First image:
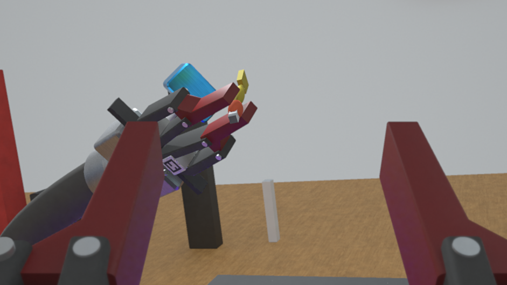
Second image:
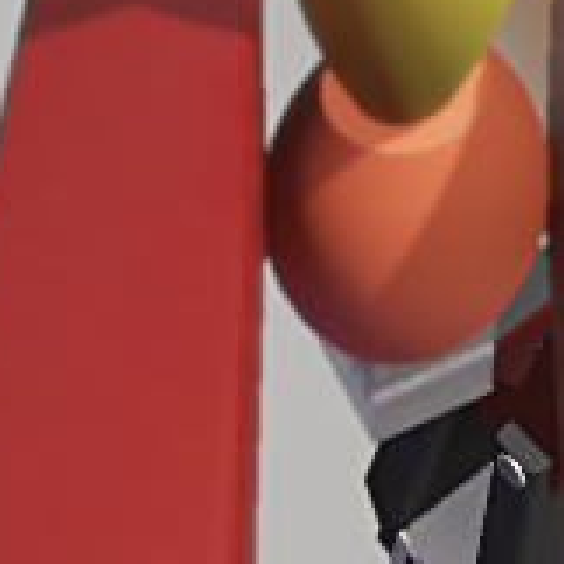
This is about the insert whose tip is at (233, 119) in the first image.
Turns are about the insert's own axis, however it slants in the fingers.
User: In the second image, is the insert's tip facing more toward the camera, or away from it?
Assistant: Away

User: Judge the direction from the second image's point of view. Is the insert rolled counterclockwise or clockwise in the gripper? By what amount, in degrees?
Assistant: Counterclockwise, 26°
